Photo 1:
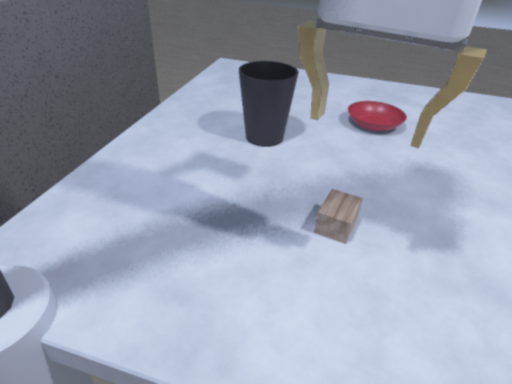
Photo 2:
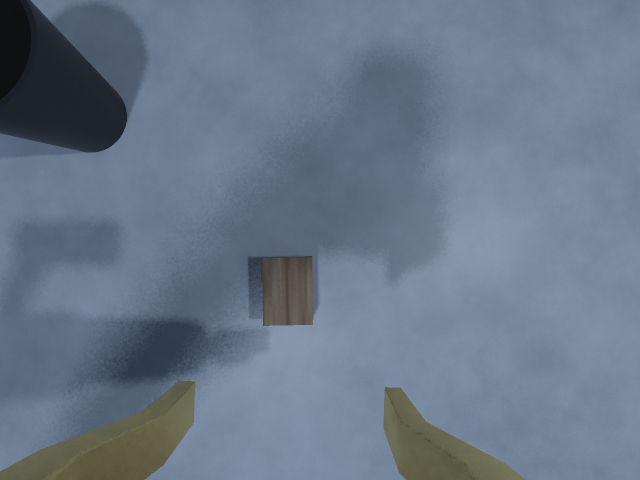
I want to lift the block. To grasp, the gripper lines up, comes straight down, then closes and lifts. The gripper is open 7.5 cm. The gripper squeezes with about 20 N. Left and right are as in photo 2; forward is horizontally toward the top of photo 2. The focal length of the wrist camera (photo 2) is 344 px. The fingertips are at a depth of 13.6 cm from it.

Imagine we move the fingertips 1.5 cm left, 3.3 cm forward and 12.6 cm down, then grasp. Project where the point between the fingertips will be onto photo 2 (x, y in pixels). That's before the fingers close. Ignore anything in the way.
(284, 285)

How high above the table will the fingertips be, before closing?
0.7 cm

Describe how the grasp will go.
It's held firmly, and lifts cleanly.

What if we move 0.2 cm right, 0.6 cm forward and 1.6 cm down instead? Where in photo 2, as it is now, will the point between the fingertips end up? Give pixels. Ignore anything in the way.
(297, 374)

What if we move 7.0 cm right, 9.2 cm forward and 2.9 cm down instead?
(439, 185)

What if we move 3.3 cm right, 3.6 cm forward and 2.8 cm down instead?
(364, 303)

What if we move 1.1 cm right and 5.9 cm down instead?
(317, 357)
